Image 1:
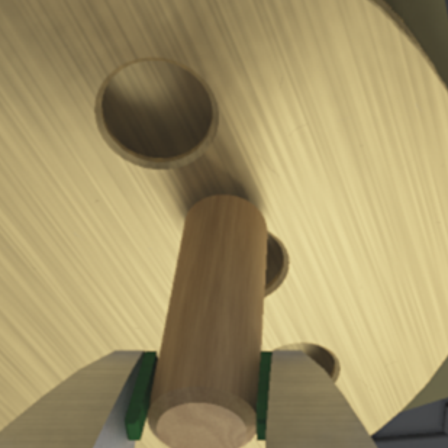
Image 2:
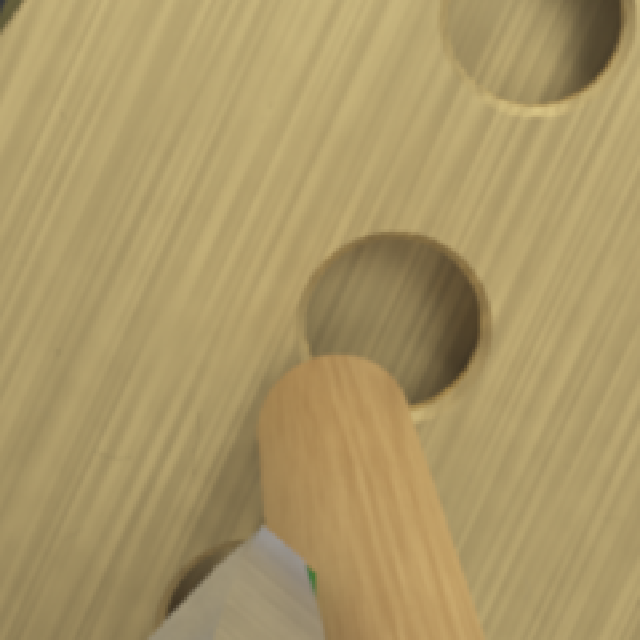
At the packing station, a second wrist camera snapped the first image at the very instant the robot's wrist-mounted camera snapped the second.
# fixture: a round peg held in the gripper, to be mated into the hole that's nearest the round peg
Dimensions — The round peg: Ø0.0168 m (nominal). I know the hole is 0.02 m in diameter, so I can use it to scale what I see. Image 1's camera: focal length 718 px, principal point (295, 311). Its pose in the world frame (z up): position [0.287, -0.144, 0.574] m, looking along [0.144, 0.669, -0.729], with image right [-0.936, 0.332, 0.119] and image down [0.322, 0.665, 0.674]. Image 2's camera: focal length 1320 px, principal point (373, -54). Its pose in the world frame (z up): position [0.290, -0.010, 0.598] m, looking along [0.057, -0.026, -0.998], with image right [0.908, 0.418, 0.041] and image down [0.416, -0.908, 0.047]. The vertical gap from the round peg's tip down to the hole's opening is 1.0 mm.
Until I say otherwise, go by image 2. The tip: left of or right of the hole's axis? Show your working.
Tip at (332, 420), hole at (394, 329)
Gap along the axis ≈ 1.0 mm
Pushed straight in, it lands at (332, 416)
Its miss has a component of 68.8 px left
Scale that way ≈ 8.98 px/mm
Offset = 68.8 / 8.98 = 7.7 mm
Answer: Left

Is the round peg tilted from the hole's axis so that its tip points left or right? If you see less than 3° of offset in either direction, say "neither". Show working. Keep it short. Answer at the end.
Tip at (332, 420)
30 mm back along its center line: (366, 582)
If it were straight, that would be at (336, 557)
The difference has a component of 27.6 px right
At about 11.34 px/mm, that's 27.6 / 11.34 = 2.4 mm
Its tail end leans asin(2.4 / 30) = 5° that way, so its tip points left
Answer: Left

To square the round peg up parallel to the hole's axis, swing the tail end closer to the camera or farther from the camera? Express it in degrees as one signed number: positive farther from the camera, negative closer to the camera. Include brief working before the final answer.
If it were straight, the round peg would be seen about 22° from end-on
It's seen about 28° from end-on
Its tail end leans 28 - 22 = 6° farther from the camera, so its tip points closer to the camera
Answer: -6

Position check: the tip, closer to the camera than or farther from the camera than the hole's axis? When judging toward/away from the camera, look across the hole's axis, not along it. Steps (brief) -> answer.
Image 2: tip at (332, 420), hole at (394, 329)
Image 1: tip at (226, 224), hole at (238, 266)
Let g be the gap along the axis, d the offset away from image 2's camera, and s the offset to the right in image 2
s ≈ -7.7 mm
In image 2 it looks 8.4 mm out along the axis: 0.33 g + 0.94 d + 0.07 s = 8.4
In image 1 it looks -8.6 mm out along the axis: 0.63 g - 0.52 d + 0.58 s = -8.6
Solving: g = 1.0 mm, d = 9.2 mm
Answer: Farther

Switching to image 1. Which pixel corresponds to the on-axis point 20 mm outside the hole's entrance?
(245, 330)

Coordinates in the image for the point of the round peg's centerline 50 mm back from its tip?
(203, 419)

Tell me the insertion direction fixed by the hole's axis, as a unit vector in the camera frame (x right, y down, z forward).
[-0.12, -0.67, 0.73]

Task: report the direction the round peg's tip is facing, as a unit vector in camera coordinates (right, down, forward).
[0.00, -0.68, 0.73]

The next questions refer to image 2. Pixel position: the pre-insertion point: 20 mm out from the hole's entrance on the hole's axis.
(405, 398)

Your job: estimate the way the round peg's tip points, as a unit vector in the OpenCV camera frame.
[-0.13, -0.13, 0.98]

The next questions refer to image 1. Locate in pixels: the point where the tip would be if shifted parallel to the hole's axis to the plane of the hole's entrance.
(226, 222)

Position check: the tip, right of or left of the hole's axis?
Left

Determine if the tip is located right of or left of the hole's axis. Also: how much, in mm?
Left, 1.8 mm
